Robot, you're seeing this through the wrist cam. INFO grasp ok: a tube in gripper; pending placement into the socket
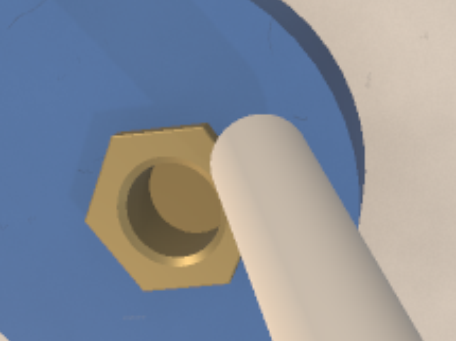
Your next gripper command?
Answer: Tilt the tube's back end 18 degrees left and 13 degrees up in the image, pivoting on its tip. Move the tube 24.5 mm left and 14.6 mm down in the image. Then guide it straight in.
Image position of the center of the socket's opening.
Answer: (171, 212)
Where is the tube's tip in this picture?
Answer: (260, 163)
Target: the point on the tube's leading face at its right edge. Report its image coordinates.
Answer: (309, 157)
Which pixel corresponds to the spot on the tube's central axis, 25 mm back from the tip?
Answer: (283, 211)
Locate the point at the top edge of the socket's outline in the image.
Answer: (168, 164)
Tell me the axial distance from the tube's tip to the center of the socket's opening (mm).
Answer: 10.6
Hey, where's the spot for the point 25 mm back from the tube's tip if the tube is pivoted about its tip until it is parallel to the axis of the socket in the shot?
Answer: (244, 185)
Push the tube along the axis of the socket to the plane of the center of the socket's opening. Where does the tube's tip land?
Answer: (266, 154)
